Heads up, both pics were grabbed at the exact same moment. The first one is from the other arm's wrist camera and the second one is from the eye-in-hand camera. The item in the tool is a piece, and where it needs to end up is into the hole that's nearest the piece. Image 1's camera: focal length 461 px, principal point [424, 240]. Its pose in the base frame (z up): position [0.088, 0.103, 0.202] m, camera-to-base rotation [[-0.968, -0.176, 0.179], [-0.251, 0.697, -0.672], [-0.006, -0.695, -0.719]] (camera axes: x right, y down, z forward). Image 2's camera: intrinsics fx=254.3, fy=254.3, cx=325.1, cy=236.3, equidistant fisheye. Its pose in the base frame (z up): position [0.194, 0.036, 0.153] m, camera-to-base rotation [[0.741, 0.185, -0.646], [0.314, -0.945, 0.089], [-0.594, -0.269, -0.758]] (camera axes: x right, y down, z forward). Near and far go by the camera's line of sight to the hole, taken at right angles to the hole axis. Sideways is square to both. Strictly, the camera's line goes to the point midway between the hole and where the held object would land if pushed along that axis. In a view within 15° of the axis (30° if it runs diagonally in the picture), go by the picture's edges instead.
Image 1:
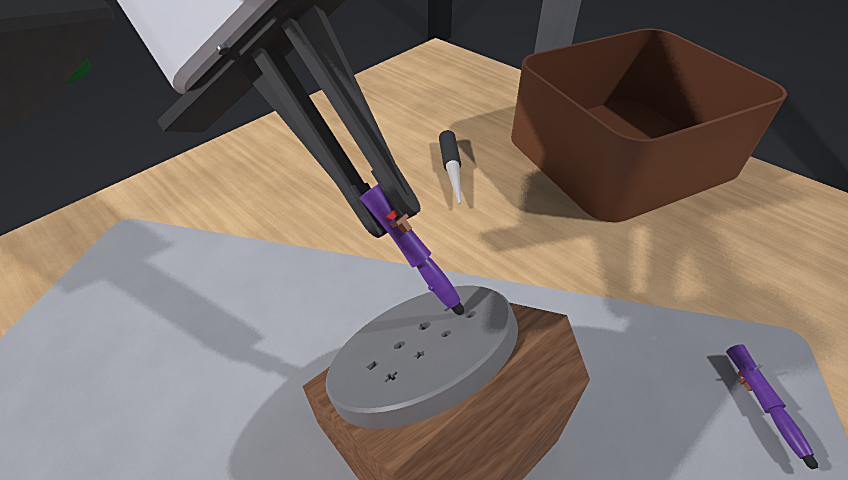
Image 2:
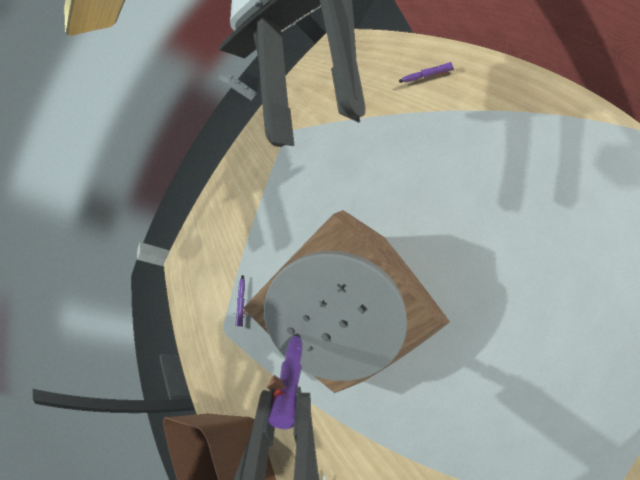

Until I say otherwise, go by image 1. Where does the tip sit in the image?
[461, 313]
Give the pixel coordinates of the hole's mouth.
[470, 314]
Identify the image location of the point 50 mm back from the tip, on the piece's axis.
[390, 219]
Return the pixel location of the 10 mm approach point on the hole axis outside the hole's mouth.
[461, 294]
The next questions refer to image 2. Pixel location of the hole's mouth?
[290, 331]
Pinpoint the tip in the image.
[297, 335]
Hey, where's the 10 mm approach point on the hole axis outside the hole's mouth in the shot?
[284, 339]
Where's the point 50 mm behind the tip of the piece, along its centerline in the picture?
[286, 397]
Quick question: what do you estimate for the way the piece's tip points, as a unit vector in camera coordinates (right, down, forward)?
[0.00, -0.19, 0.98]
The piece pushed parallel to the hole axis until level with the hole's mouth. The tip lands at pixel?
[297, 335]
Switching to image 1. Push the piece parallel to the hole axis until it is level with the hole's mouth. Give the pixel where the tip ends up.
[461, 314]
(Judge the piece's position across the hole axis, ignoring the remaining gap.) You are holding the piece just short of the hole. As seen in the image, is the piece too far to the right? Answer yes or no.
No
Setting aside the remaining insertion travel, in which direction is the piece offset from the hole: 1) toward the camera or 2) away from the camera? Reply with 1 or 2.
2
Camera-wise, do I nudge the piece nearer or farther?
nearer
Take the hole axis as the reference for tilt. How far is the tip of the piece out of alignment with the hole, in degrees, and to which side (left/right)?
13 degrees, right
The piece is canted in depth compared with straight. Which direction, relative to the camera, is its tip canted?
Toward the camera
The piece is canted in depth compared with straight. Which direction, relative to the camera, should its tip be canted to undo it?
Away from the camera
